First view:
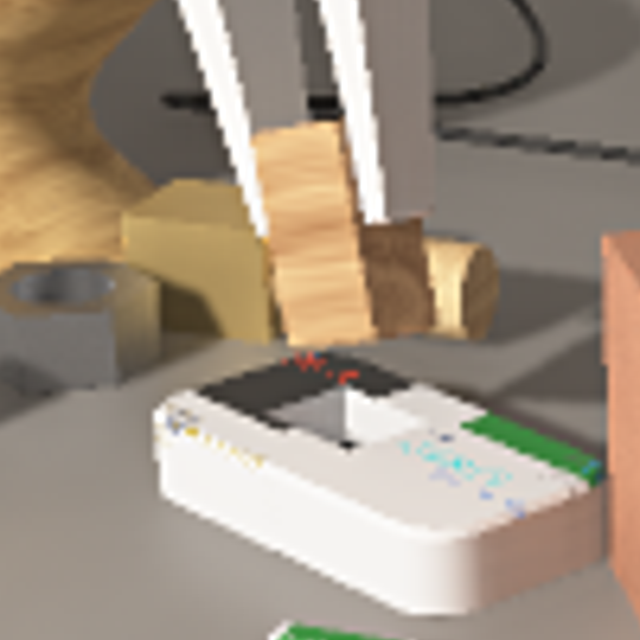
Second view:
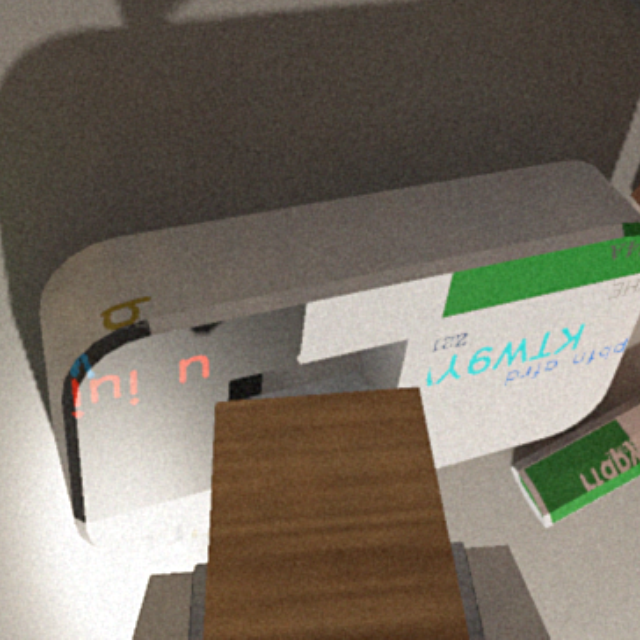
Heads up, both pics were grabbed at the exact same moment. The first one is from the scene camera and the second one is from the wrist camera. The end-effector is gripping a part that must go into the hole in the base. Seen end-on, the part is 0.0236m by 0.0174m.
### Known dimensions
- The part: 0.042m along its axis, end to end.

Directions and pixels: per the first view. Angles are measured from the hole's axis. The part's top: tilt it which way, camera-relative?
Toward the camera.
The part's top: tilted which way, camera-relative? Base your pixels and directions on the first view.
Away from the camera.
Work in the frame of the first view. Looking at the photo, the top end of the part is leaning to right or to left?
left
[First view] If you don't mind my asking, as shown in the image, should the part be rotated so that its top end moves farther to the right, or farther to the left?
Its top end should move 7° farther to the right.
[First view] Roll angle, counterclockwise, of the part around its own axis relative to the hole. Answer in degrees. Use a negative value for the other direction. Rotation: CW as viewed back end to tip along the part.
7
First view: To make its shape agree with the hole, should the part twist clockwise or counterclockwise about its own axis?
clockwise
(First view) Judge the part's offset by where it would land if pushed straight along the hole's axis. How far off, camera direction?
9.6 mm too far from the camera.
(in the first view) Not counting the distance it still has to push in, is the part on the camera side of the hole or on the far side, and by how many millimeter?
On the far side, 9.6 mm.
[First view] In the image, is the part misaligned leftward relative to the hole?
No
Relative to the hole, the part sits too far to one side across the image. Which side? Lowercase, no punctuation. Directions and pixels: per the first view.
right
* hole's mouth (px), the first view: (346, 418)
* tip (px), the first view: (365, 340)
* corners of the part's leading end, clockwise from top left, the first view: (298, 350), (355, 338), (432, 330), (375, 342)
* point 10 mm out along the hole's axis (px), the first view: (343, 370)
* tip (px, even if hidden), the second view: (320, 439)
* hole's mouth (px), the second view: (315, 406)
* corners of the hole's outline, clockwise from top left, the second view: (229, 380), (408, 338), (389, 428), (223, 472)
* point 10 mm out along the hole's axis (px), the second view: (343, 463)
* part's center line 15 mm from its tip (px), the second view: (328, 541)
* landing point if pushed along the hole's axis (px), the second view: (286, 368)
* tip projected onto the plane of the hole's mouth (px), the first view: (369, 397)
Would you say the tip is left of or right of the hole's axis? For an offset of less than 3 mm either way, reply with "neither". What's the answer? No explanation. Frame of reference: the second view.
neither
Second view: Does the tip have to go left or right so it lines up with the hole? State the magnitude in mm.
1.2 mm right
